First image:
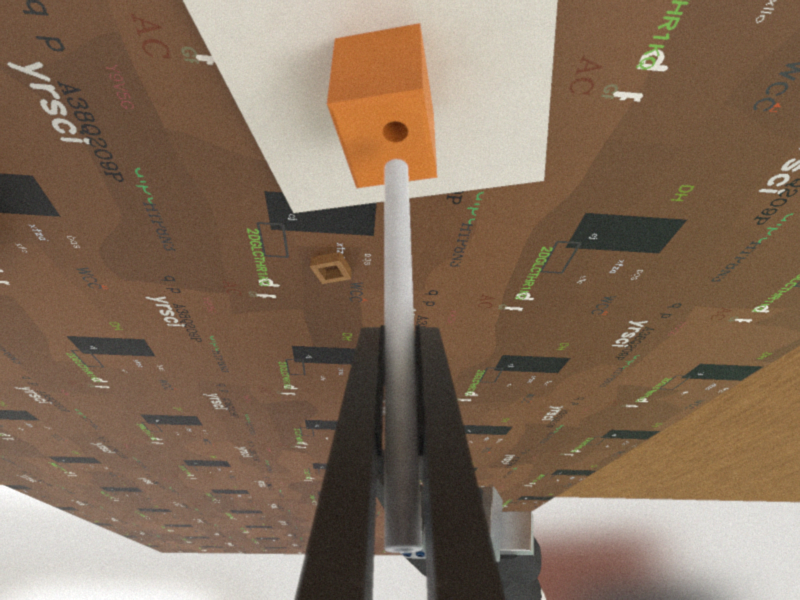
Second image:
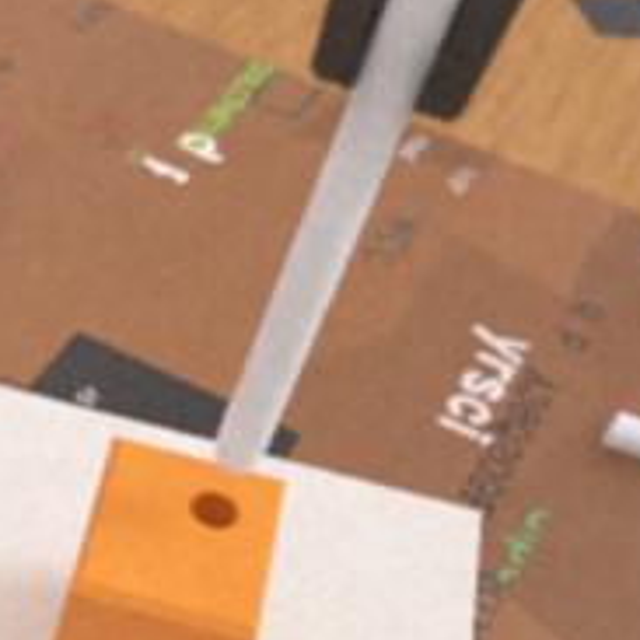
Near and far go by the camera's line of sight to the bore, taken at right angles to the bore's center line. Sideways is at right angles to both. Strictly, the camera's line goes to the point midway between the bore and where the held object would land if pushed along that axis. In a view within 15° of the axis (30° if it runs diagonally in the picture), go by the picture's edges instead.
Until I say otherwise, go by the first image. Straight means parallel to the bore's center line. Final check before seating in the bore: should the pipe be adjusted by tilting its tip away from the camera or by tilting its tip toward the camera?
It should be adjusted by tilting its tip 2° toward the camera.
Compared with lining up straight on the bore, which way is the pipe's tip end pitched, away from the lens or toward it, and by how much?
Away from the lens, 2°
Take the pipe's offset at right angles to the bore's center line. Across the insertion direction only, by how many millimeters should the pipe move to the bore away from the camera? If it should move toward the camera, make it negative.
-2.3 mm
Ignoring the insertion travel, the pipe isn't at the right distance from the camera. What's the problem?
It's too far from the camera.
